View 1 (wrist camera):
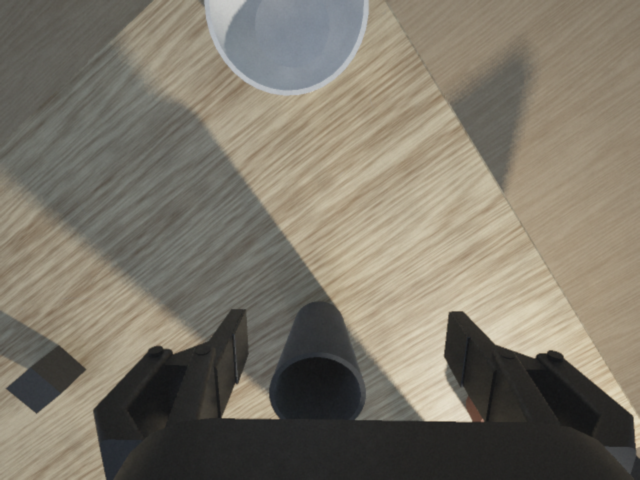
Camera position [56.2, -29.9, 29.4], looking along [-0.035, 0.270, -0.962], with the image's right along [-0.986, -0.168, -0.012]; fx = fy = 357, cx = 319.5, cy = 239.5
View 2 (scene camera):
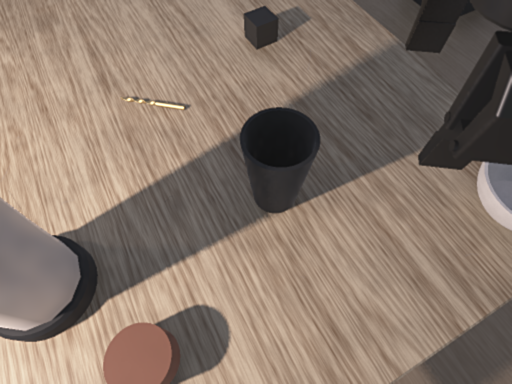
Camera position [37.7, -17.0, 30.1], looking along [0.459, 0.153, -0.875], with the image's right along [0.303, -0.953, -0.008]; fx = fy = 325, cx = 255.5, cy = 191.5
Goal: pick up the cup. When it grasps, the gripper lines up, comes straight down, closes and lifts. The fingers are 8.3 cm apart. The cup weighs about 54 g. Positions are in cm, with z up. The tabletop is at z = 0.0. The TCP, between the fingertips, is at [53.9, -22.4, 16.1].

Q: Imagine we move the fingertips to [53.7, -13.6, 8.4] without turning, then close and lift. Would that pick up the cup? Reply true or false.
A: true

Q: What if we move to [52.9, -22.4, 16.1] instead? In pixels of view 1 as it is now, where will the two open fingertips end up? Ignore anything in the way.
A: [271, 335] and [469, 337]

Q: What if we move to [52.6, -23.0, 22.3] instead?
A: [250, 449] and [586, 454]

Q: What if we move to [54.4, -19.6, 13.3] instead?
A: [242, 348] and [403, 350]

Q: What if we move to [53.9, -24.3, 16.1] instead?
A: [253, 289] and [458, 291]
